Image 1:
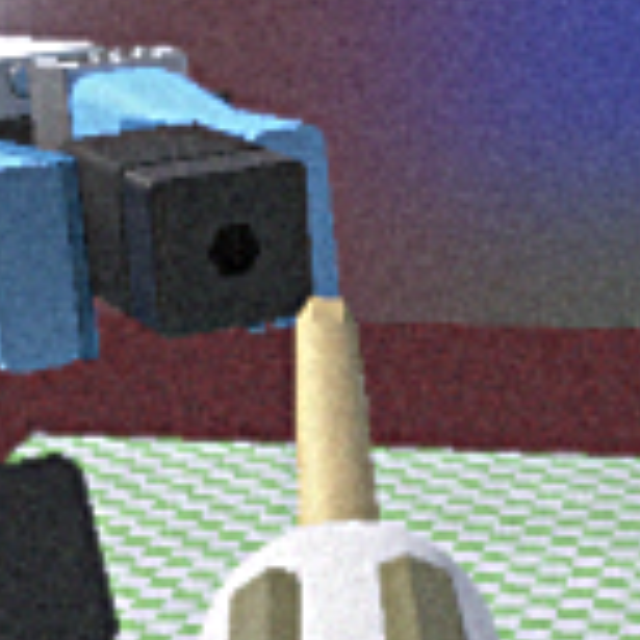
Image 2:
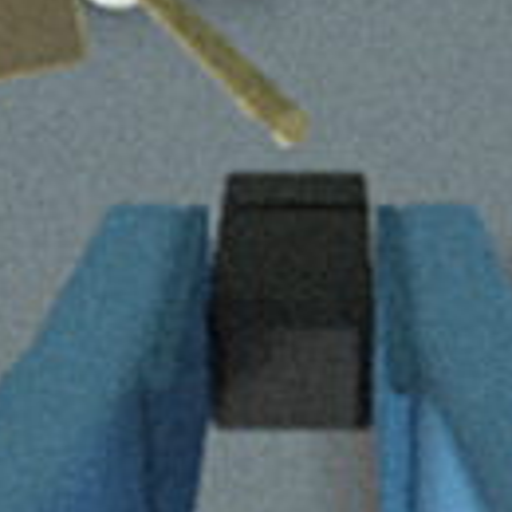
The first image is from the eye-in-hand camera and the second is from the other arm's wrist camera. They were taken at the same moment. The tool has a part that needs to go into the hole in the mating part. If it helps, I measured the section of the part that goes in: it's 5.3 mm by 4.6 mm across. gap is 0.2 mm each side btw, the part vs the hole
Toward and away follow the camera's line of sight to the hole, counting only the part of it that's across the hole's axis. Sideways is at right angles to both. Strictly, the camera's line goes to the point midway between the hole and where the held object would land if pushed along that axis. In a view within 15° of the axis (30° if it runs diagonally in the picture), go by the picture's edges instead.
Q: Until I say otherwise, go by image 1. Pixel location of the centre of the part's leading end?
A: (325, 323)

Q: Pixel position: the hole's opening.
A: (234, 250)

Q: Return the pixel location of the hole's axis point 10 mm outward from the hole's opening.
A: (277, 270)

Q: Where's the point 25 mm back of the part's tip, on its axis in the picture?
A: (330, 394)

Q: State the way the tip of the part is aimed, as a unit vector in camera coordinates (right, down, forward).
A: [-0.01, -0.23, 0.97]

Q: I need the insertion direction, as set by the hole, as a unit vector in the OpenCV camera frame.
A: [-0.41, -0.22, 0.89]

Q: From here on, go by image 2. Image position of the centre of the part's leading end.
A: (292, 128)

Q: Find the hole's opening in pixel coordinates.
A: (297, 230)

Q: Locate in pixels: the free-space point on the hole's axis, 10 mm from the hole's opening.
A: (298, 188)

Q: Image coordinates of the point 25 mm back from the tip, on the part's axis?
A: (228, 66)

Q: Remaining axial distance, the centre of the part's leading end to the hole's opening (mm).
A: 23 mm

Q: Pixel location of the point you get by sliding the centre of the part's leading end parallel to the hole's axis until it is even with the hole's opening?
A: (287, 215)

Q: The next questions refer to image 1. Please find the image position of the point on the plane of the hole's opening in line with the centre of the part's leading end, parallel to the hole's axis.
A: (226, 271)

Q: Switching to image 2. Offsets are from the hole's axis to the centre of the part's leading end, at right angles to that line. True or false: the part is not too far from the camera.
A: True

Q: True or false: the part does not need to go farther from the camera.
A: False

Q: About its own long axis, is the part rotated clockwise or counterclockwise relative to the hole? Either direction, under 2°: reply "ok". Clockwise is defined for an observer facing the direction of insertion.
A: Clockwise

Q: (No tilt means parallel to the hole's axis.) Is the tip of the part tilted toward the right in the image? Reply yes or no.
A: yes

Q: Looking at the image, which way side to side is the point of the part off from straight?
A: Right

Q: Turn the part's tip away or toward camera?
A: away

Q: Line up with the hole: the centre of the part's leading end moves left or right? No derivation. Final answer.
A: Right

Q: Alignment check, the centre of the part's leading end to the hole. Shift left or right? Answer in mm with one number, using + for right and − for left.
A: 1

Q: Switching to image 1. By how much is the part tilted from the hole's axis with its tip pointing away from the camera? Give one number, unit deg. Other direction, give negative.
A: 21

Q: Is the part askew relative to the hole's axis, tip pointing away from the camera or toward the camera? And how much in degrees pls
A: 21° away
